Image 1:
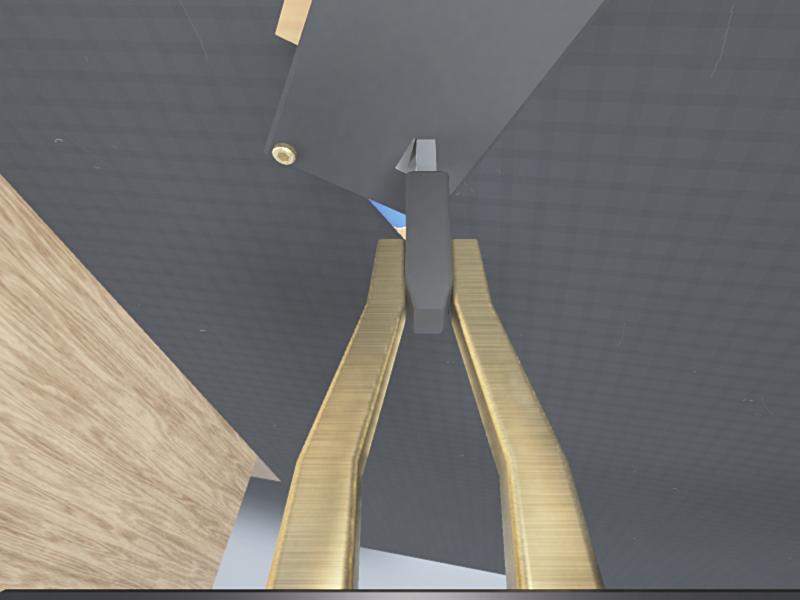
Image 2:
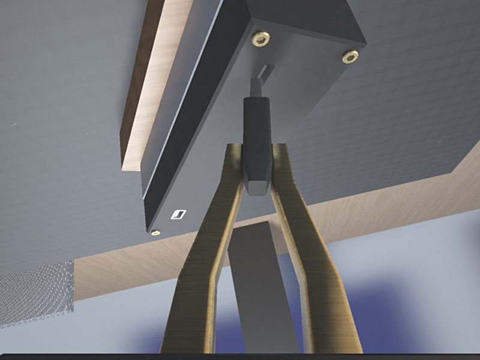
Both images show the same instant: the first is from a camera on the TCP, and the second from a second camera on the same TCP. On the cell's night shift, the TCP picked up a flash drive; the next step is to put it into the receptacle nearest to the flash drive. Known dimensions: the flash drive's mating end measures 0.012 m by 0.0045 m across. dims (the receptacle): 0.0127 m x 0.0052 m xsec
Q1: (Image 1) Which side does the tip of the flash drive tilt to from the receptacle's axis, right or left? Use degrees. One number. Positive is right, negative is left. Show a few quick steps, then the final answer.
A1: Tip at (425, 155)
30 mm back along its center line: (427, 258)
If it were straight, that would be at (400, 252)
The difference has a component of 27.5 px right
At about 4.53 px/mm, that's 27.5 / 4.53 = 6.1 mm
Its back end leans asin(6.1 / 30) = 12° that way, so its tip points left
=> -12

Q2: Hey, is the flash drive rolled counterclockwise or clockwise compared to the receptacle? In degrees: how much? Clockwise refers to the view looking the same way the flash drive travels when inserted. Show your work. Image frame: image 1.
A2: Across its tip, its midline runs from (416, 155) to (434, 155)
Matched to the receptacle, that would run from (417, 153) to (433, 158)
So it's rolled about 23° counterclockwise
=> counterclockwise, 23 deg

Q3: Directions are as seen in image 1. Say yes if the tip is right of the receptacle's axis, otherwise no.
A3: yes

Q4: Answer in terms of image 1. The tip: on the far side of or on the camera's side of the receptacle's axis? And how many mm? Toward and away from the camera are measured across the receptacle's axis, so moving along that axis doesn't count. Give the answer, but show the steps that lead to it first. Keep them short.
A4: Image 1: tip at (425, 155), receptacle at (413, 157)
Image 2: tip at (255, 88), receptacle at (263, 75)
Let g be the gap along the axis, d the offset away from image 1's camera, and s the offset to the right in image 1
s ≈ 2.8 mm
In image 1 it looks -1.2 mm out along the axis: 0.72 g + 0.69 d - 0.01 s = -1.2
In image 2 it looks 3.7 mm out along the axis: 0.76 g - 0.59 d - 0.25 s = 3.7
Solving: g = 2.5 mm, d = -4.3 mm
=> camera's side, 4.3 mm
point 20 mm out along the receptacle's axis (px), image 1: (397, 217)
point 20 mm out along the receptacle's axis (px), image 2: (274, 116)
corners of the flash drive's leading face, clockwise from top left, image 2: (250, 77), (261, 77), (260, 98), (249, 98)
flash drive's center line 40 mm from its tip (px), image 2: (257, 174)
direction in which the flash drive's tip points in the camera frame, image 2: [0.00, -0.87, 0.50]
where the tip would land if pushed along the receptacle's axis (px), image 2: (254, 83)
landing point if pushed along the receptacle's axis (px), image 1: (427, 148)

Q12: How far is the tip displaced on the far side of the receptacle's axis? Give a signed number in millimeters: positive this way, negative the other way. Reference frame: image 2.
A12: +2.9

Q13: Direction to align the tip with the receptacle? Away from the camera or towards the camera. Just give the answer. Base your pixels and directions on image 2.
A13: towards
